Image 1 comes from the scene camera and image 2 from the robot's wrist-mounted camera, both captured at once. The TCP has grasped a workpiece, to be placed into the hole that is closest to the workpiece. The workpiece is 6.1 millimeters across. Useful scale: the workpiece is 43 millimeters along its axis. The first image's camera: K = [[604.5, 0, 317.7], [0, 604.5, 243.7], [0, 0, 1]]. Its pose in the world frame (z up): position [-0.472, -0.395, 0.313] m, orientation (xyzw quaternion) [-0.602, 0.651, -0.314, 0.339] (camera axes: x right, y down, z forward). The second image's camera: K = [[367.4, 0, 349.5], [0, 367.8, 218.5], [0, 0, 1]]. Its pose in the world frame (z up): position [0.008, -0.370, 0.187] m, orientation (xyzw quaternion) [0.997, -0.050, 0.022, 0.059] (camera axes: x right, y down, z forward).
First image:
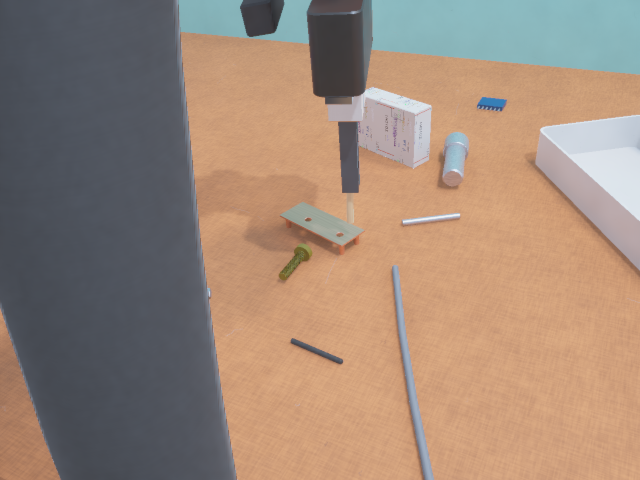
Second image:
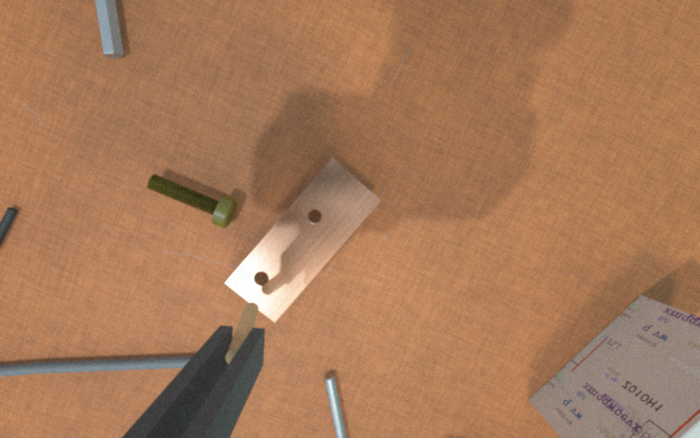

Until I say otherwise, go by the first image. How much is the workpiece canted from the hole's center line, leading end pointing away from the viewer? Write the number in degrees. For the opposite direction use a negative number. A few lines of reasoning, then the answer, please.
Leading end at (350, 222)
20 mm back along its center line: (350, 201)
If it were straight, that would be at (349, 202)
The difference has a component of 1.1 px away from the viewer
At about 0.61 px/mm, that's 1.1 / 0.61 = 1.8 mm
Its tail end leans asin(1.8 / 20) = 5° that way, so its leading end points toward the viewer
=> -5

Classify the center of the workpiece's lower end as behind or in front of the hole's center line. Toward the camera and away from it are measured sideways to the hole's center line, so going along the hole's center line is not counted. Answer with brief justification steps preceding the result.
The first image: leading end at (350, 222), hole at (339, 234)
The second image: leading end at (251, 308), hole at (261, 278)
Let g be the gap along the axis, d the offset away from the first image's camera, and s the offset to the right in the first image
s ≈ 9.7 mm
In the first image it looks 10.2 mm out along the axis: 0.83 g + 0.56 d - 0.01 s = 10.2
In the second image it looks 4.1 mm across the axis (right is positive): 0.8 d + 0.61 s = 4.1
Solving: g = 13.9 mm, d = -2.3 mm
=> In front
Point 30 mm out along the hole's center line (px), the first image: (338, 205)
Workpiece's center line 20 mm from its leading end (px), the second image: (245, 327)
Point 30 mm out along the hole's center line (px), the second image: (246, 299)
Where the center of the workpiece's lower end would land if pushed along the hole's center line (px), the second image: (257, 298)
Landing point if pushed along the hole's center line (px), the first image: (350, 235)

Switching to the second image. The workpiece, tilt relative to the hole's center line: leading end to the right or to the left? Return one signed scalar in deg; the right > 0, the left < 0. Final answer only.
-5

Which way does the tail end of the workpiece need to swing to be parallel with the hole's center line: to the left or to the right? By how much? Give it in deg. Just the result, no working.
Left, 5°

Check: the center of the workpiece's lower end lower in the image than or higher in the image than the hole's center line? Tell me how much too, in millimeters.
Lower, 9.7 mm

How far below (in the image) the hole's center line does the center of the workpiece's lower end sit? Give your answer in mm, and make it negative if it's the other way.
+9.7
